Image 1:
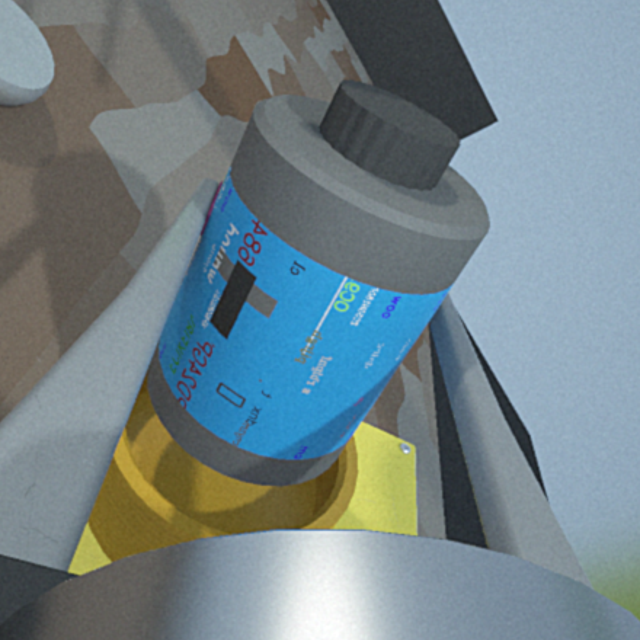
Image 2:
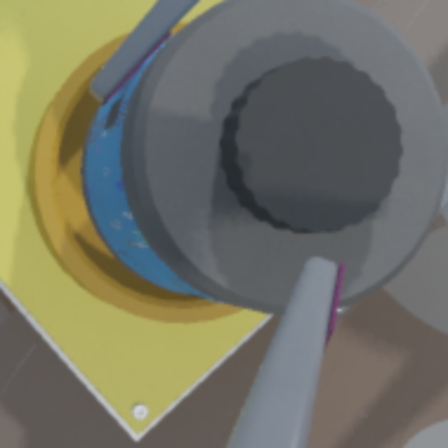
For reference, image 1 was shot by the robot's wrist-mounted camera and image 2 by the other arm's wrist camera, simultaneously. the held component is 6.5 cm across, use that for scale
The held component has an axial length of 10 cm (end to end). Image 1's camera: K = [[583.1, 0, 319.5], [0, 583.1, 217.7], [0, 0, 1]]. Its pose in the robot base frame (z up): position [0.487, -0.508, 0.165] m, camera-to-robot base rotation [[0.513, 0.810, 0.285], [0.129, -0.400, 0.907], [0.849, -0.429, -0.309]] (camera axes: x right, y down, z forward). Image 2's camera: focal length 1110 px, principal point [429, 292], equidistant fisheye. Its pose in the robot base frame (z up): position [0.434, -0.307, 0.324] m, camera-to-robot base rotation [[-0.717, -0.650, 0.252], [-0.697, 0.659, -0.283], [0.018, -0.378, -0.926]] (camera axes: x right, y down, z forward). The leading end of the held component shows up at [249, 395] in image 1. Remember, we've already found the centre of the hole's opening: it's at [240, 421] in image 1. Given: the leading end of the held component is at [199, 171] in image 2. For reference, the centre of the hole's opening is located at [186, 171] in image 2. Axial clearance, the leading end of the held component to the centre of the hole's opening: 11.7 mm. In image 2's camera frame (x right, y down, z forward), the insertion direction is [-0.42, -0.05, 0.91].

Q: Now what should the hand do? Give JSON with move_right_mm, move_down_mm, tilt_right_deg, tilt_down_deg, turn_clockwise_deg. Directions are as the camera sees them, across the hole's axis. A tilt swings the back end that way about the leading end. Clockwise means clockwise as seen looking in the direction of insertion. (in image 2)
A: {"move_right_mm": -1.2, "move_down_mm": -0.6, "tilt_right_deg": 0, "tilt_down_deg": 0, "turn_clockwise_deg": 0}
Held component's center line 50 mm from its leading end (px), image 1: [315, 271]
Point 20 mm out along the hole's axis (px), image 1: [263, 377]
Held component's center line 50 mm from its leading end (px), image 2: [249, 160]
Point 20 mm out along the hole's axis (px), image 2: [202, 167]
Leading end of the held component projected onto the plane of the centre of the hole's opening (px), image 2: [190, 174]
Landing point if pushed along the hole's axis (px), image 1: [236, 420]
